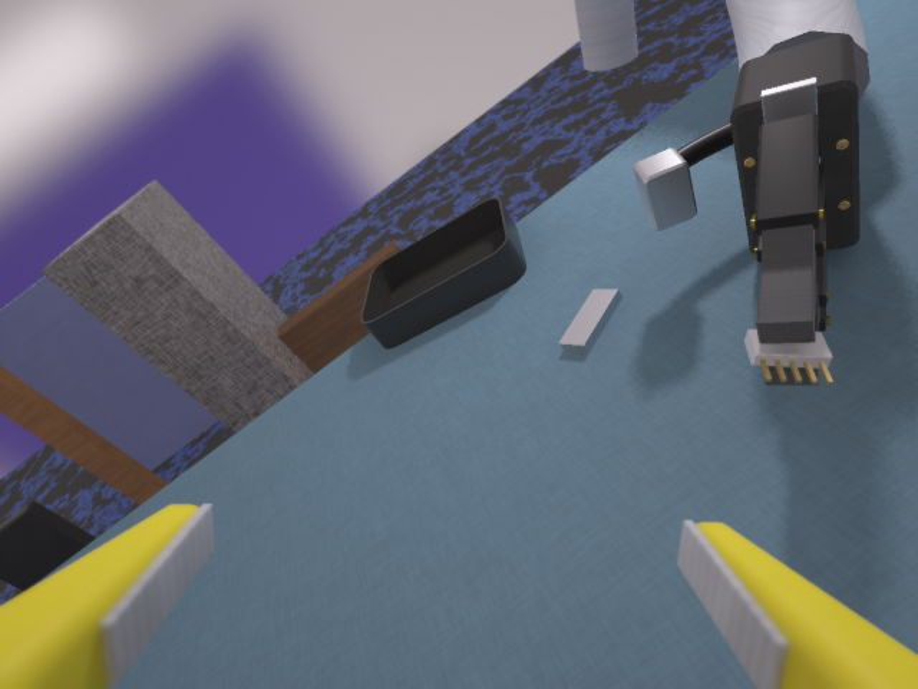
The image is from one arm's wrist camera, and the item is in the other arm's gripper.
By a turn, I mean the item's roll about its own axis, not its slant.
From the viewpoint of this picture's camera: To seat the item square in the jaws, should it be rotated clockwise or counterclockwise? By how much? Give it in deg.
counterclockwise, 20°
